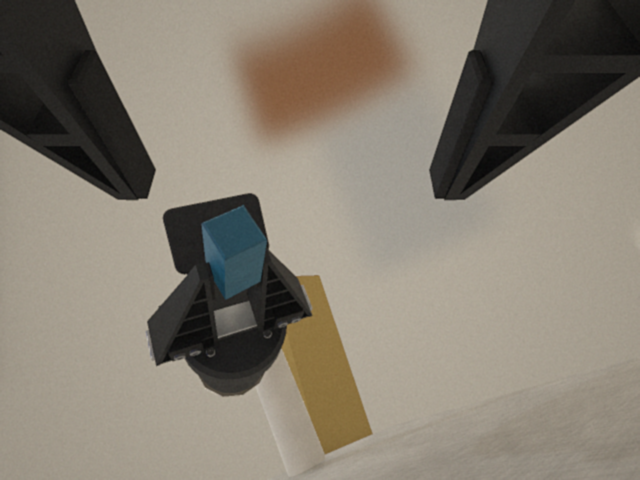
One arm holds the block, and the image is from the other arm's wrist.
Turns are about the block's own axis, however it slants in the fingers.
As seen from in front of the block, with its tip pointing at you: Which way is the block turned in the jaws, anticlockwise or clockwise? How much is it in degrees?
Anticlockwise, 13°
